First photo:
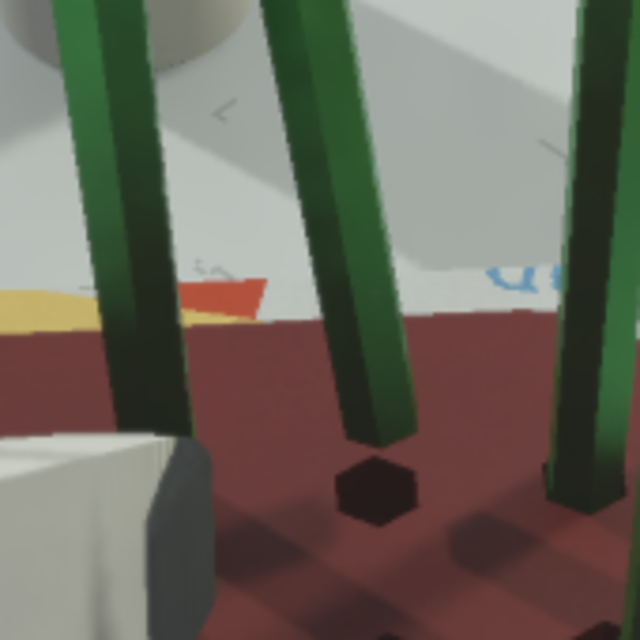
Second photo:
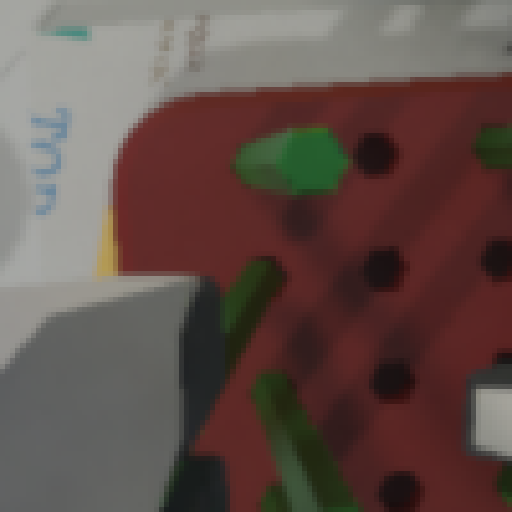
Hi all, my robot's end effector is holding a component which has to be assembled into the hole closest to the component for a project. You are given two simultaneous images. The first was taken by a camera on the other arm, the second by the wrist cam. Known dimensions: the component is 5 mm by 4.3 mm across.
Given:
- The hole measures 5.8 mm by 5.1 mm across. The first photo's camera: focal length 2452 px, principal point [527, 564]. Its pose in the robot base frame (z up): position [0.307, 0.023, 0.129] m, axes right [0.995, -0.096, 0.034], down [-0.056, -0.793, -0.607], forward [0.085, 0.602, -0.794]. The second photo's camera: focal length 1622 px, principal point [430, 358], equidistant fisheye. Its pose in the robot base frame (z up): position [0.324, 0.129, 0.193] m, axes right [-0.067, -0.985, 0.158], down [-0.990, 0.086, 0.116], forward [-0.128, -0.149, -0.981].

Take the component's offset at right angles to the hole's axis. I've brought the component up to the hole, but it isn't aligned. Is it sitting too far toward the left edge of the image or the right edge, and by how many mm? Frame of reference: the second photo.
The left edge, 0.6 mm
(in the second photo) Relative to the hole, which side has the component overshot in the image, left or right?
Left
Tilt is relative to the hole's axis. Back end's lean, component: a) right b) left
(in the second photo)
b
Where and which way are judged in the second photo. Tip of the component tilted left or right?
Right
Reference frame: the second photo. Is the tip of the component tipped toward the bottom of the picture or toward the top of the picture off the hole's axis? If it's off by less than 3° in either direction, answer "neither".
up
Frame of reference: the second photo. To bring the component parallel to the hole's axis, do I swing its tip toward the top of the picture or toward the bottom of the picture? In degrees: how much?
7° down
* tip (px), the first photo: [382, 426]
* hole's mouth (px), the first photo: [376, 491]
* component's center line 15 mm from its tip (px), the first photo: [345, 221]
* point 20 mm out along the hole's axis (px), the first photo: [371, 263]
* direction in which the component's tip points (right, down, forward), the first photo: [0.10, 0.73, 0.67]
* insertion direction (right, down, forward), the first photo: [-0.03, 0.61, 0.79]
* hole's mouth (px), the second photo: [264, 279]
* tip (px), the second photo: [261, 278]
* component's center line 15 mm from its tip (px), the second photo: [243, 308]
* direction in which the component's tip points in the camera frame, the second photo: [0.02, -0.24, 0.97]
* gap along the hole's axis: 5.4 mm
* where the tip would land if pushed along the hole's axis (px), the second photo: [258, 275]
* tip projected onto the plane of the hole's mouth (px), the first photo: [383, 483]
